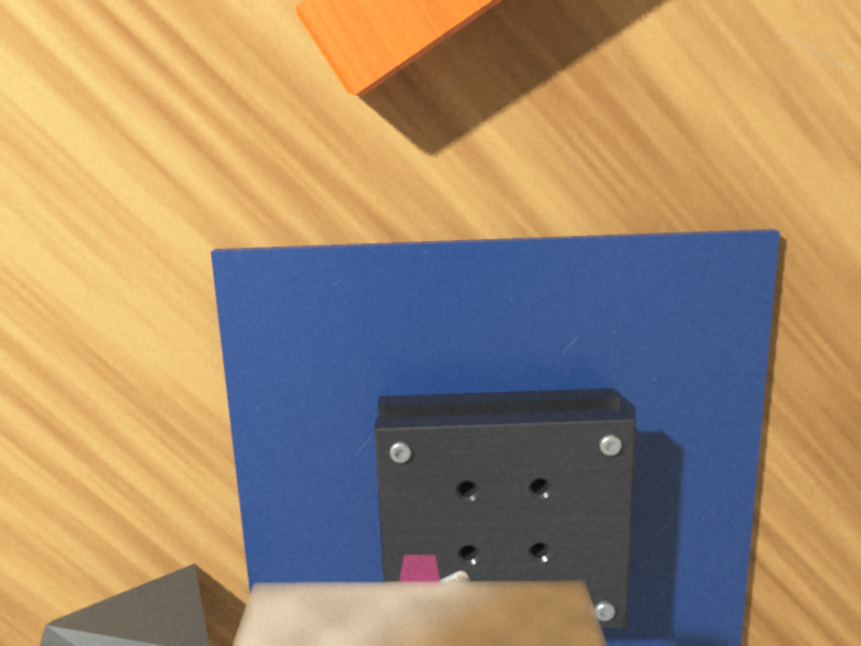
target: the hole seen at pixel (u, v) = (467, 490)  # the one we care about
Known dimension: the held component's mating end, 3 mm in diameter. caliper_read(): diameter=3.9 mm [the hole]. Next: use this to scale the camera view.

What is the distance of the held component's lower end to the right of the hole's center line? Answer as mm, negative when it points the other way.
-2.8
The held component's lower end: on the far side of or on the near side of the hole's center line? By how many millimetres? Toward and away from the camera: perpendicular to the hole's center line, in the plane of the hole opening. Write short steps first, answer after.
Tip at (462, 579), hole at (467, 490)
Gap along the axis ≈ 43.6 mm
Pushed straight in, it lands at (451, 462)
Its miss has a component of 29.5 px to the near side
Scale that way ≈ 4.07 px/mm
Offset = 29.5 / 4.07 = 7.2 mm
Final answer: near side, 7.2 mm
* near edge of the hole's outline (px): (466, 483)
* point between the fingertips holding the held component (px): (419, 595)
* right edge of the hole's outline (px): (476, 490)
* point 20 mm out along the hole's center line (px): (473, 539)
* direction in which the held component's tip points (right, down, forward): [0.47, 0.07, 0.88]
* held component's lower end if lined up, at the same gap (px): (482, 615)
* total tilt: 35 degrees
